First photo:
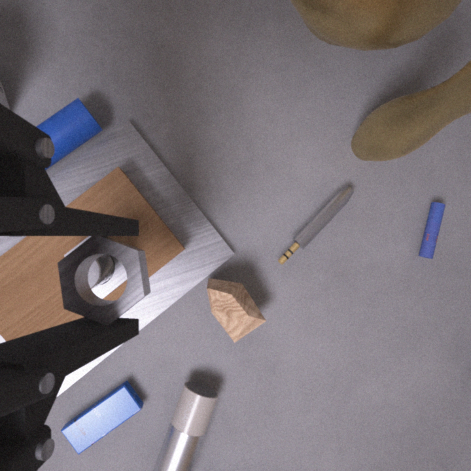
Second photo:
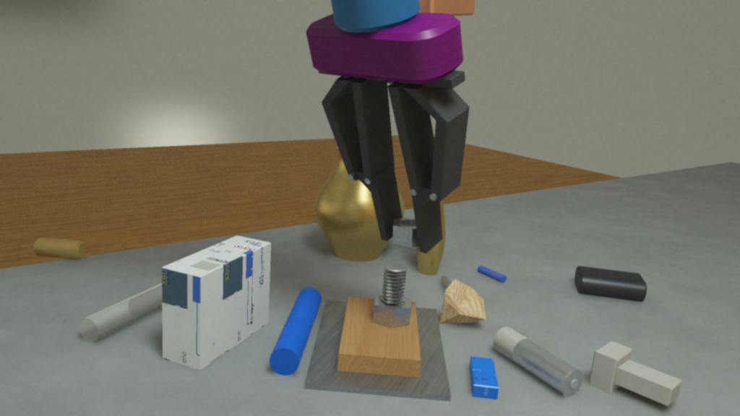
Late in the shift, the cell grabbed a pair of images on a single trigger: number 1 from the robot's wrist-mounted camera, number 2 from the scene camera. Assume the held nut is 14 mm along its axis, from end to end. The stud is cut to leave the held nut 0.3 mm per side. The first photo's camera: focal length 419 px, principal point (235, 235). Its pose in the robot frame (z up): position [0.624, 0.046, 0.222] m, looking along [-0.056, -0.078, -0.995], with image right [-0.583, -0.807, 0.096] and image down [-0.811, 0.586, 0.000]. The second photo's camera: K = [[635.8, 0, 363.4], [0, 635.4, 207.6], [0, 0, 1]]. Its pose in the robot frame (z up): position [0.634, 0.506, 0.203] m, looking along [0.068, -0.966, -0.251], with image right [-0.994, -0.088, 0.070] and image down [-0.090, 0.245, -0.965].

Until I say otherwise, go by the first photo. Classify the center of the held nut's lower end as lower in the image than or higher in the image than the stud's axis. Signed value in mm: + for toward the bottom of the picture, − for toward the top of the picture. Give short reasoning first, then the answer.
Leading end at (111, 276), stud at (80, 272)
Gap along the axis ≈ 15.7 mm
Pushed straight on, it lands at (119, 273)
Its miss has a component of 1.1 px toward the bottom of the picture
Scale that way ≈ 2.58 px/mm
Offset = 1.1 / 2.58 = 0.4 mm
Answer: 0.4
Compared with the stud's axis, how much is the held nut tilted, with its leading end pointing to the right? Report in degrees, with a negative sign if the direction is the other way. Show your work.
Leading end at (111, 276)
10 mm back along its center line: (104, 278)
If it were straight, that would be at (105, 279)
The difference has a component of 1.7 px to the left
At about 3.12 px/mm, that's 1.7 / 3.12 = 0.5 mm
Its tail end leans asin(0.5 / 10) = 3° that way, so its leading end points to the right
Answer: 3
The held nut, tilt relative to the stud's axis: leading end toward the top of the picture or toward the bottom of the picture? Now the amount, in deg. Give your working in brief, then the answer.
Leading end at (111, 276)
10 mm back along its center line: (104, 278)
If it were straight, that would be at (105, 279)
The difference has a component of 1.1 px toward the top of the picture
At about 3.05 px/mm, that's 1.1 / 3.05 = 0.4 mm
Its tail end leans asin(0.4 / 10) = 2° that way, so its leading end points toward the bottom of the picture
Answer: Down, 2°
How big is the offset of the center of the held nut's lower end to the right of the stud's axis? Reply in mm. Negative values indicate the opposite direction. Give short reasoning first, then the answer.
Leading end at (111, 276), stud at (80, 272)
Gap along the axis ≈ 15.7 mm
Pushed straight on, it lands at (119, 273)
Its miss has a component of 39.5 px to the right
Scale that way ≈ 2.65 px/mm
Offset = 39.5 / 2.65 = 14.9 mm
Answer: 14.9
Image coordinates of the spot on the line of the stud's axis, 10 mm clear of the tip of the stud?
(72, 274)
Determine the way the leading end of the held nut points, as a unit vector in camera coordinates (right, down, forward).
[-0.04, 0.04, 1.00]
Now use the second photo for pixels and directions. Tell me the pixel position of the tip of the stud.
(395, 266)
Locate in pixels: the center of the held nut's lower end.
(411, 241)
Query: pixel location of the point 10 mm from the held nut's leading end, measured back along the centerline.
(411, 227)
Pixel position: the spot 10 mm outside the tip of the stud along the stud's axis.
(396, 253)
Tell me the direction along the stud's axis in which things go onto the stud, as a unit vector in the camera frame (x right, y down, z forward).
[-0.07, 0.97, 0.25]
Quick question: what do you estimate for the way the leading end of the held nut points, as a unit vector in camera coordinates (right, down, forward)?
[-0.01, 0.96, 0.27]
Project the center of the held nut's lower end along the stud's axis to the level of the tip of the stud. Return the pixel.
(409, 262)
